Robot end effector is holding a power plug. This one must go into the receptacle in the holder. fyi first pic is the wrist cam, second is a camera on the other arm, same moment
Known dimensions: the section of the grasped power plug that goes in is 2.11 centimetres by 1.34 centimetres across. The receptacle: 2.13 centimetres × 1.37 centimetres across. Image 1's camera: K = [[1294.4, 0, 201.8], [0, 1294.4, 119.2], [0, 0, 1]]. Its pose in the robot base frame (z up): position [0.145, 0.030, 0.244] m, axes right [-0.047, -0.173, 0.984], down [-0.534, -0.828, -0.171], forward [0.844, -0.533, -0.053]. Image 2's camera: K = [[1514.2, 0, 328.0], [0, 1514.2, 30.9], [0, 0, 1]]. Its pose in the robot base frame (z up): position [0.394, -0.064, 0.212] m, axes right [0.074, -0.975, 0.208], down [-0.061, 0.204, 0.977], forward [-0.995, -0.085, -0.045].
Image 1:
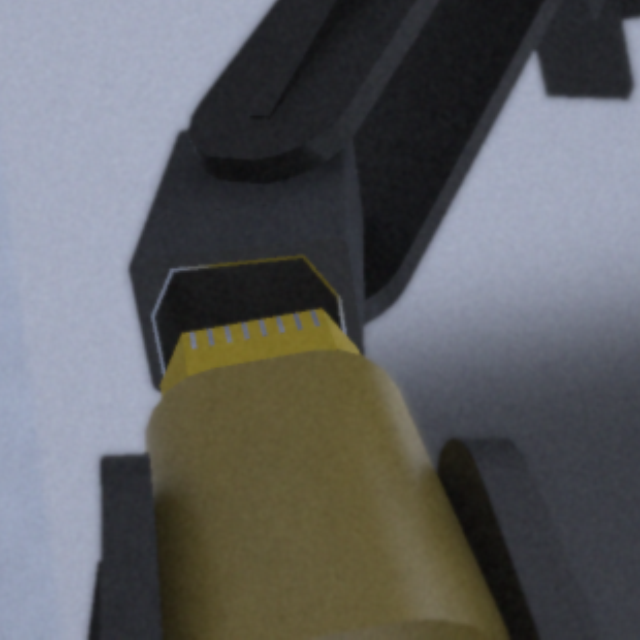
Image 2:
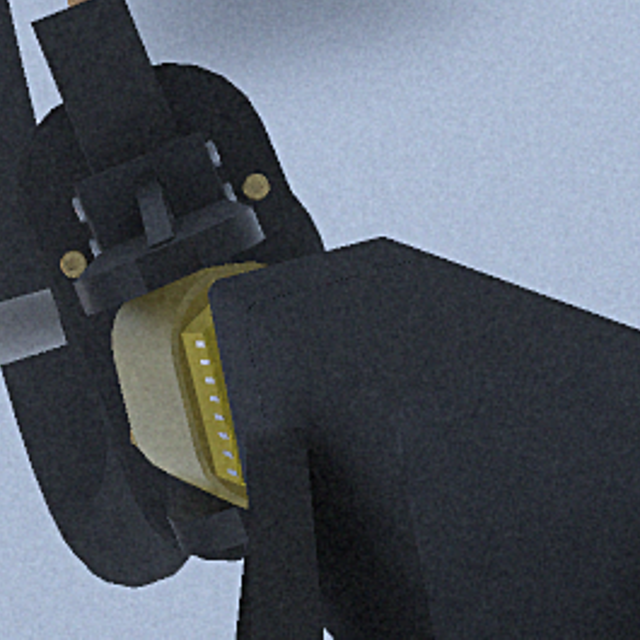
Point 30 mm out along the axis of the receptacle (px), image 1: (222, 472)
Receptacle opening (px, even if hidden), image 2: (327, 395)
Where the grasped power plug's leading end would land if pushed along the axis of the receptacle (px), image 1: (268, 316)
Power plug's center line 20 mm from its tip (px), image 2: (238, 382)
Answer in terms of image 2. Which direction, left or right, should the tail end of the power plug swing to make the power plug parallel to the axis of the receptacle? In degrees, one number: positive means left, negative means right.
2
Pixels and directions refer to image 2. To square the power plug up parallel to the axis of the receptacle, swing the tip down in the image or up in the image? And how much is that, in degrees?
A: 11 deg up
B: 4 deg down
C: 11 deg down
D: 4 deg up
C
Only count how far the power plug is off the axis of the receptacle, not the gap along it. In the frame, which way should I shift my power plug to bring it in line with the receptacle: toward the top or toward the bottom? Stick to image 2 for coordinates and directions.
top
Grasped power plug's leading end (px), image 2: (287, 388)
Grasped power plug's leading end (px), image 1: (260, 376)
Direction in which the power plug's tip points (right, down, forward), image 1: [-0.08, -0.30, 0.95]
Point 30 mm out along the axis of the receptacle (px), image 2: (235, 331)
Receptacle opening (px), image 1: (246, 318)
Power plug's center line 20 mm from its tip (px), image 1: (287, 485)
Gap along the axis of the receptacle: 13.3 mm
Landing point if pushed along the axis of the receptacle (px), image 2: (332, 423)
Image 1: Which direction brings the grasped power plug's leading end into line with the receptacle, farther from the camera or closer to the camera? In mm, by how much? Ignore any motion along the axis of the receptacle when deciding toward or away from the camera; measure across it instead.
0.7 mm farther
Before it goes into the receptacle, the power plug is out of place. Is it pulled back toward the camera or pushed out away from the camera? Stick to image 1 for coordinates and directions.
Pulled back
